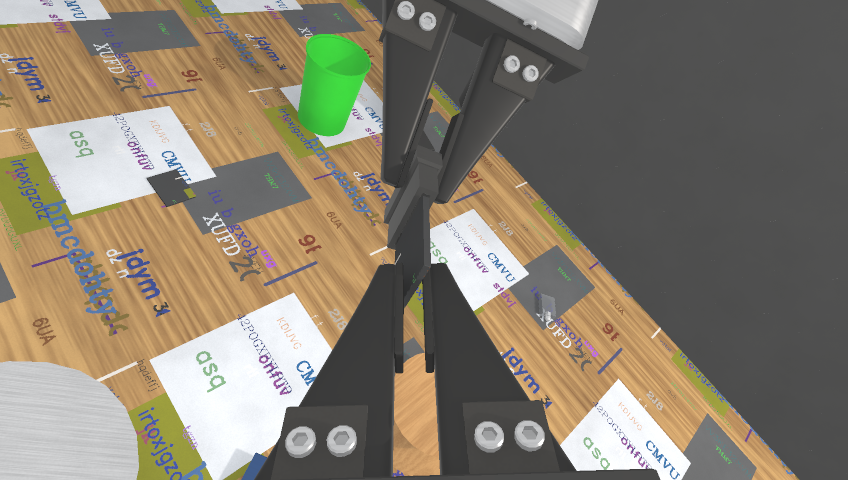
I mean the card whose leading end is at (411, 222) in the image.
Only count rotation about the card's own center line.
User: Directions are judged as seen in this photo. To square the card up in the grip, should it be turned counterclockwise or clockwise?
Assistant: Counterclockwise
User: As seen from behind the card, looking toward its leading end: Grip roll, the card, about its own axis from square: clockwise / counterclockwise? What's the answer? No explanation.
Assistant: Clockwise
